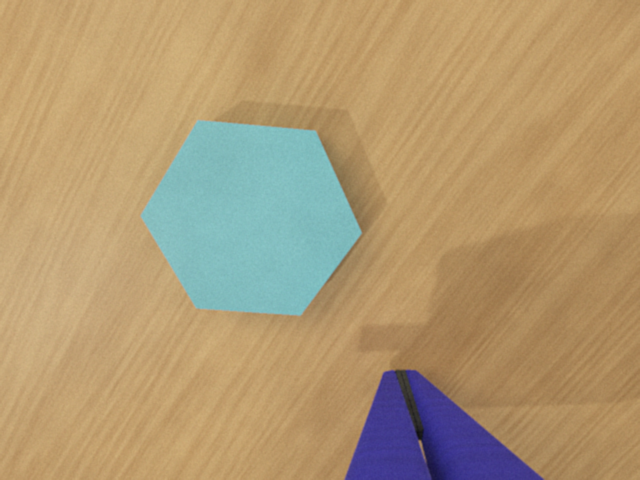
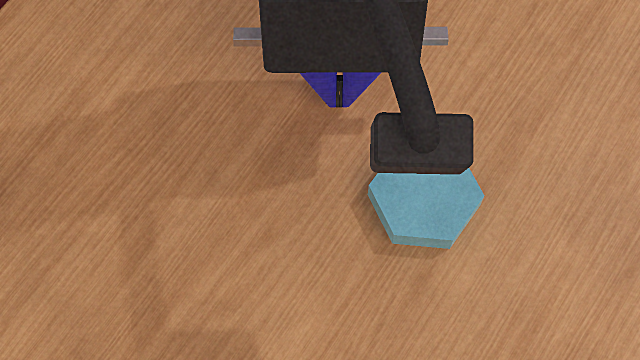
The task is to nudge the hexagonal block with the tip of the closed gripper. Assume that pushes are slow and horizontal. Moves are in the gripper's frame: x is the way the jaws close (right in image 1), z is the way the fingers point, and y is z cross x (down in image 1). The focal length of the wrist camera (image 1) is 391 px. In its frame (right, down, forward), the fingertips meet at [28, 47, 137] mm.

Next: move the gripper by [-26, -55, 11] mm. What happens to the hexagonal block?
It slides, and turns counterclockwise by about 15° (seen from above).
